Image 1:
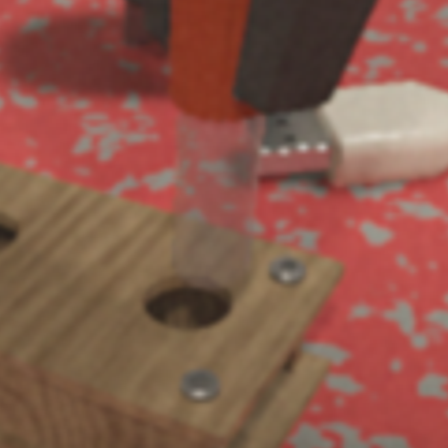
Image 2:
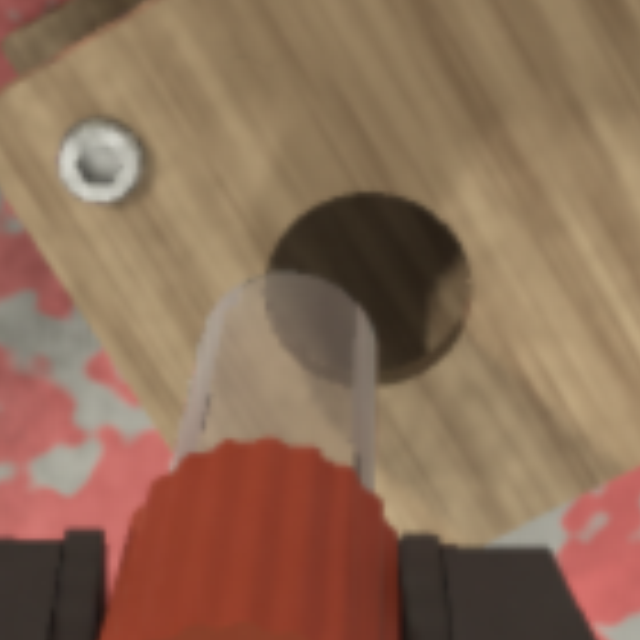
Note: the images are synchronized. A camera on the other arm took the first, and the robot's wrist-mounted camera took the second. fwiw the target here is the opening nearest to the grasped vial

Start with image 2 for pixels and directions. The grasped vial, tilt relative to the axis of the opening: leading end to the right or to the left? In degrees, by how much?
2.0 deg right
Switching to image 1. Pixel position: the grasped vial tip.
[209, 266]
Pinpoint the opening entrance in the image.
[187, 301]
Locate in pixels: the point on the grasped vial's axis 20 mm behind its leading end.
[220, 116]
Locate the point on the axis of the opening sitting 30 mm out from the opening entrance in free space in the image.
[195, 79]
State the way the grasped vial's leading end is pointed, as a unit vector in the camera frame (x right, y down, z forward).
[0.07, 0.74, 0.67]
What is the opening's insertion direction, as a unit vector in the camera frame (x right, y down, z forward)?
[0.08, 0.76, 0.65]
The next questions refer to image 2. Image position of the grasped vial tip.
[289, 348]
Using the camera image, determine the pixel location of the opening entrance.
[368, 291]
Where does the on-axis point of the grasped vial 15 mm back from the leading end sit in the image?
[272, 480]
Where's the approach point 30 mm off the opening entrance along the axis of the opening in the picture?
[386, 557]
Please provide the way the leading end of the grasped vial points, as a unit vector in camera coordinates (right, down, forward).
[0.07, -0.30, 0.95]
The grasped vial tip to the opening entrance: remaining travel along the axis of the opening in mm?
7.9 mm
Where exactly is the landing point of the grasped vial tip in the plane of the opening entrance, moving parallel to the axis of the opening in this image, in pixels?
[290, 292]
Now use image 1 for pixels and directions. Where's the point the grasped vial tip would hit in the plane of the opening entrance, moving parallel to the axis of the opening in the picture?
[207, 319]
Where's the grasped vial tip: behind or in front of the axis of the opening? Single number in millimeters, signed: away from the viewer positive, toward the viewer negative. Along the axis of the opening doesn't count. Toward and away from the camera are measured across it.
-3.3
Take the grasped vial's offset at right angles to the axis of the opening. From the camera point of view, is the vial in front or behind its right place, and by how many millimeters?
In front, 3.3 mm
